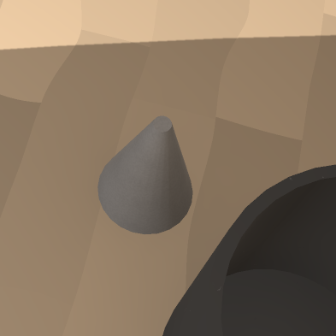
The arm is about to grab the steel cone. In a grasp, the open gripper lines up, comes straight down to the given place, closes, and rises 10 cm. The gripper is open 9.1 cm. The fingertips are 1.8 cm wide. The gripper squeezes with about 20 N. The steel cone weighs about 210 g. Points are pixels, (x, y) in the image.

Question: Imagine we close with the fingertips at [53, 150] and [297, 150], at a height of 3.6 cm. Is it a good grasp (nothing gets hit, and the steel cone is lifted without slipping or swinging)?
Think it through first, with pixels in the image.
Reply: Way in: clear.
The fingers overlap it by 1.8 cm from their tips.
Width at the pads: 1.7 cm
Once gripped, the pads press on it about 20° from head-on.
Weight: about 210 g
Center of mass: [149, 173], 0.0 cm horizontally from the middle of where it's gripped
The pads can hold that.
Answer: Yes.
